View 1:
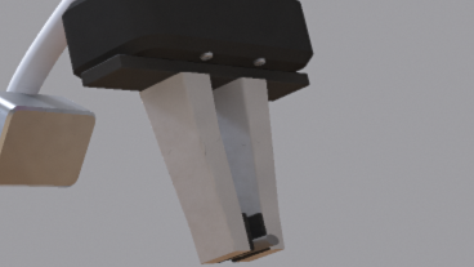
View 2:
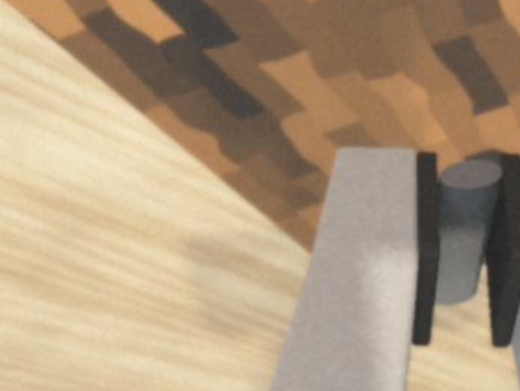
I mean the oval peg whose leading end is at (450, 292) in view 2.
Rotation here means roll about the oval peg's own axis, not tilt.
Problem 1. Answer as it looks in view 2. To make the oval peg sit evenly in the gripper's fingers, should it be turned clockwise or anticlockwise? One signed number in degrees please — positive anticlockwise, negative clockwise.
-12.2

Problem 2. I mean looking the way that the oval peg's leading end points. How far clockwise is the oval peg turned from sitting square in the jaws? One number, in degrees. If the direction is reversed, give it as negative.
-12.2
